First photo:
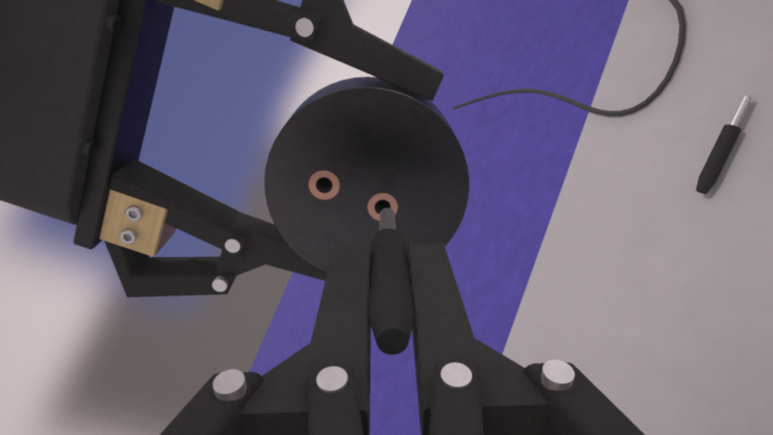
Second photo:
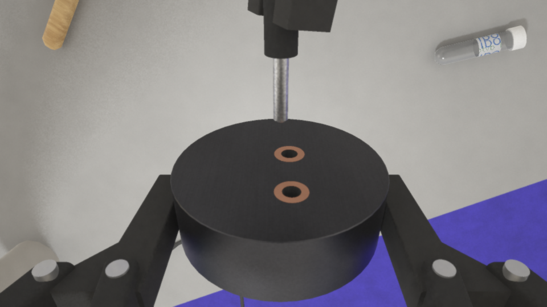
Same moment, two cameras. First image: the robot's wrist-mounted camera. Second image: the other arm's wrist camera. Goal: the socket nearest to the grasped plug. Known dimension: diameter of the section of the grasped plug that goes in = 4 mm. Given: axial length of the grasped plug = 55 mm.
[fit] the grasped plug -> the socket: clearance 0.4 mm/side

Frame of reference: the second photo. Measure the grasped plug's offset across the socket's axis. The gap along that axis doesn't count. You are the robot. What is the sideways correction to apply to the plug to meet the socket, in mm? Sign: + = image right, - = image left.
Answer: +2.6 mm
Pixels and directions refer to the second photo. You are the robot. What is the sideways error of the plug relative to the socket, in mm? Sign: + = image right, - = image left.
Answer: -2.6 mm
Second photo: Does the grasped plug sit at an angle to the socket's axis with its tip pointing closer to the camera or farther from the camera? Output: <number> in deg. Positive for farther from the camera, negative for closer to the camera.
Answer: 0
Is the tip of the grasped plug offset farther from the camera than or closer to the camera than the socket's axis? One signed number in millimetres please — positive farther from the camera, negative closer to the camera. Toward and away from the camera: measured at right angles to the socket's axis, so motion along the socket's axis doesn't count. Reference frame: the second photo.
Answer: 0.1
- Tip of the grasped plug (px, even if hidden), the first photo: [387, 214]
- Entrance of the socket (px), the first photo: [382, 207]
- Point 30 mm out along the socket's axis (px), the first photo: [383, 256]
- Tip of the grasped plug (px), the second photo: [280, 120]
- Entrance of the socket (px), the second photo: [289, 153]
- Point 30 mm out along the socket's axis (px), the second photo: [291, 47]
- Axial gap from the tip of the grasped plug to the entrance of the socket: 10.5 mm
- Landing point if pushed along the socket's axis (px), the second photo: [280, 153]
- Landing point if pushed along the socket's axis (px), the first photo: [386, 199]
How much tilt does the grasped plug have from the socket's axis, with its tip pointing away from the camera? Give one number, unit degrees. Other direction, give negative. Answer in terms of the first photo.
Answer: 0
